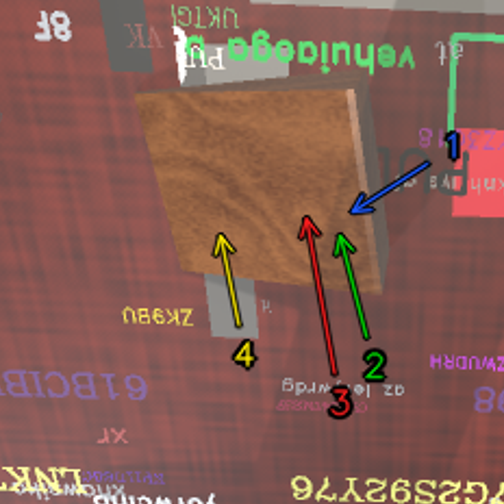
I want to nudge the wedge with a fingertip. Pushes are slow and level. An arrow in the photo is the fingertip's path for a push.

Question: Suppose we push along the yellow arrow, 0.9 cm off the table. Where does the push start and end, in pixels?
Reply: From [238, 325] to [220, 235]

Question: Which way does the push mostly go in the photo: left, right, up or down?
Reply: up

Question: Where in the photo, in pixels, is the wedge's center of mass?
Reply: [294, 182]

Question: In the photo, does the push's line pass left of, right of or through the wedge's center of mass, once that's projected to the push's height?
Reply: Left of it

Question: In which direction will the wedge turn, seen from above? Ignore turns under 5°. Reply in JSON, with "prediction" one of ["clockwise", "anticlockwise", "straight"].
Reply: {"prediction": "clockwise"}
